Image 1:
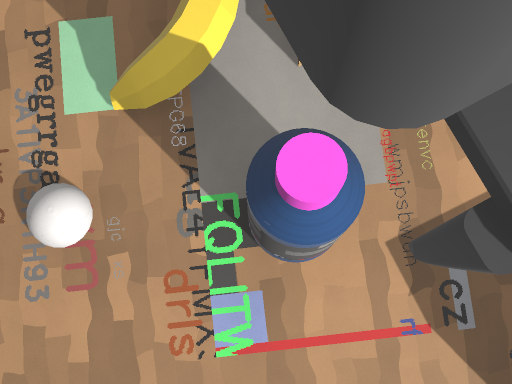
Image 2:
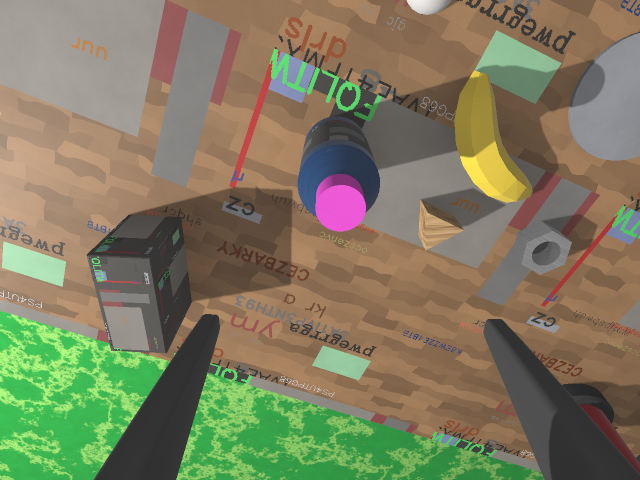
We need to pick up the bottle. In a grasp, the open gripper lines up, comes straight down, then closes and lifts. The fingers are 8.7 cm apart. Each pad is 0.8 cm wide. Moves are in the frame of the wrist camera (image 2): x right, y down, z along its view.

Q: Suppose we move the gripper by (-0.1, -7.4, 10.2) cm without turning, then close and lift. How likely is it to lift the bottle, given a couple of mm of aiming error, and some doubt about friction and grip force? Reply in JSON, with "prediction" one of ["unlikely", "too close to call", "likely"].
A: {"prediction": "unlikely"}
